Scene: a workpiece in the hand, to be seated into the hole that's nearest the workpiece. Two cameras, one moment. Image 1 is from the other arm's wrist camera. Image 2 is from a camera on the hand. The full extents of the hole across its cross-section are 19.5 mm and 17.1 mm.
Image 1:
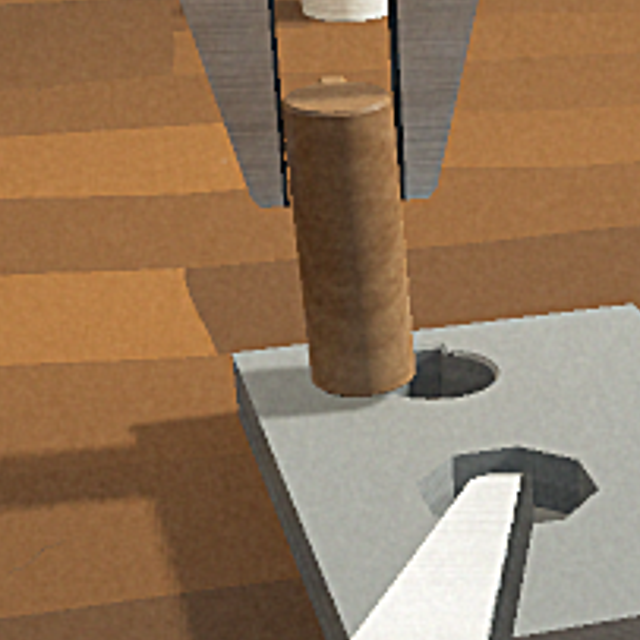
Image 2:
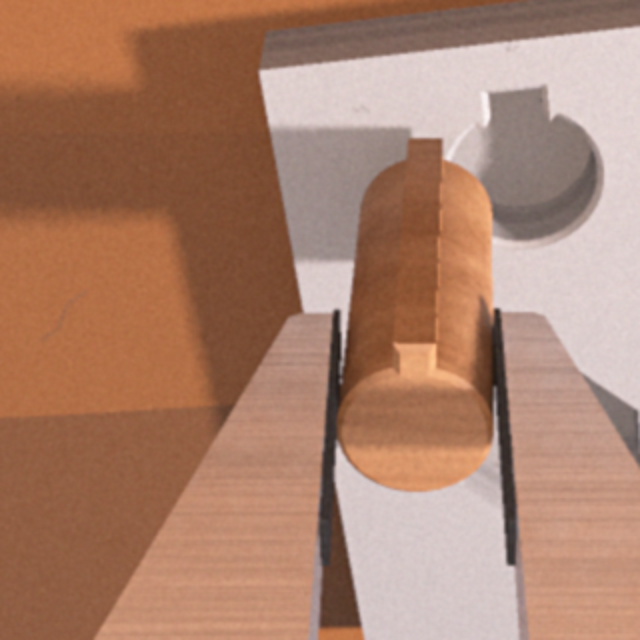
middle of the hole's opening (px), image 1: (437, 373)
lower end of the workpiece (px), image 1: (363, 377)
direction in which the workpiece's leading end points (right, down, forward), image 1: [0.00, 0.88, 0.47]
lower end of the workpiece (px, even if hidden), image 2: (425, 212)
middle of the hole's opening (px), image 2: (523, 179)
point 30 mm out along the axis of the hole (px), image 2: (537, 322)
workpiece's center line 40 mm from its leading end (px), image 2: (415, 419)
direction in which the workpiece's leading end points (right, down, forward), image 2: [0.06, -0.56, 0.83]
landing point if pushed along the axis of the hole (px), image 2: (425, 204)
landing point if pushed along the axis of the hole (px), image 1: (364, 388)
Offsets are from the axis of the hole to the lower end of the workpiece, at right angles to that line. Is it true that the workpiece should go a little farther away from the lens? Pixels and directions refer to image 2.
No
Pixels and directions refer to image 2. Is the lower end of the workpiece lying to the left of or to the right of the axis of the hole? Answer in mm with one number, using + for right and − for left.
-11.3
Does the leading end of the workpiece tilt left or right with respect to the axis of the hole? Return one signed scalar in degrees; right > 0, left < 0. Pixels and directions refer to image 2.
2
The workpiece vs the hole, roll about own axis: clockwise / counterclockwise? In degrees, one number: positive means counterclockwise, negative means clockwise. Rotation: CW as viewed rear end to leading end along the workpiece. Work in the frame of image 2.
-7
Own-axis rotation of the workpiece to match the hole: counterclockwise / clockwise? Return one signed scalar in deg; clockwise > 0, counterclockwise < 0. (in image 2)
-7
